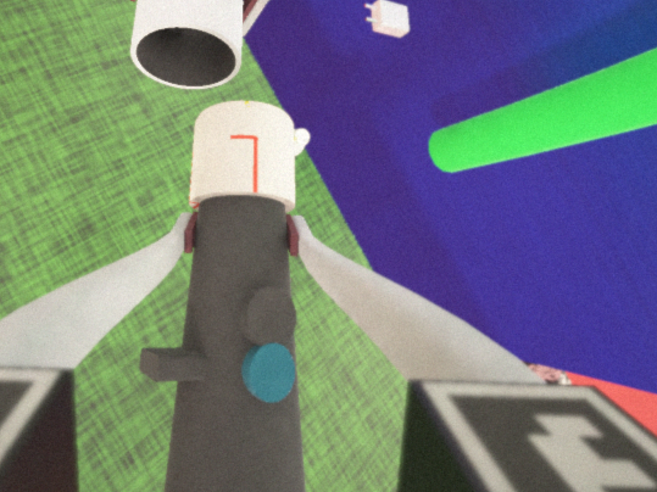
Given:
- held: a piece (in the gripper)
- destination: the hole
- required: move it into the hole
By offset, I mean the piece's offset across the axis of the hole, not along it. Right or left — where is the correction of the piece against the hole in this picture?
Left

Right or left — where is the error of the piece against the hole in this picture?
Right

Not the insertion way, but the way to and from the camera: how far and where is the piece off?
2.8 mm too close to the camera

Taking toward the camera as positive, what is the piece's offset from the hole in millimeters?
2.8 mm

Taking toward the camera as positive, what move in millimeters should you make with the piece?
-2.8 mm
